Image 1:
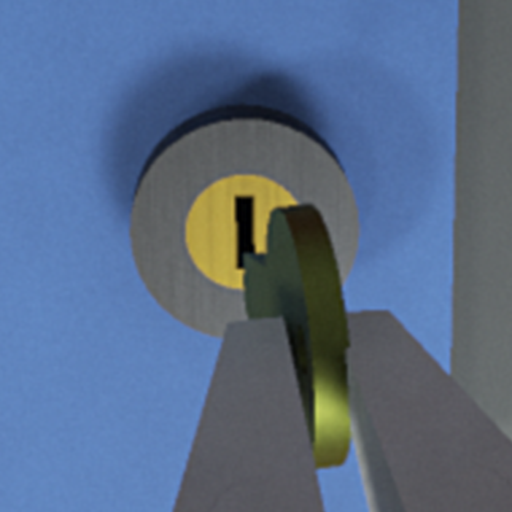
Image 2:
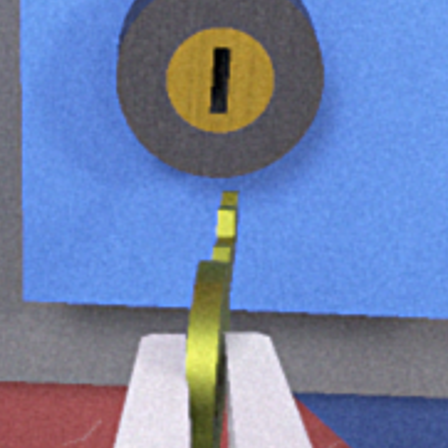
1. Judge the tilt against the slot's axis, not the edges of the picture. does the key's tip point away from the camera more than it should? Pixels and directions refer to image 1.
yes
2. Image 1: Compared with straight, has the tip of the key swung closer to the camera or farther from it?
farther
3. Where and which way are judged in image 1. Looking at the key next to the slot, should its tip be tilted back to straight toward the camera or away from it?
Its tip should be tilted back toward the camera.
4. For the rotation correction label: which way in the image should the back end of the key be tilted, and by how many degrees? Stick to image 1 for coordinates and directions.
Left, 7°
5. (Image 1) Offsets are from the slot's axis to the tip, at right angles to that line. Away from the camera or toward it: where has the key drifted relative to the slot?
Toward it
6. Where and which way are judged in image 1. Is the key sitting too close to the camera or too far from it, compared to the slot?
Too close
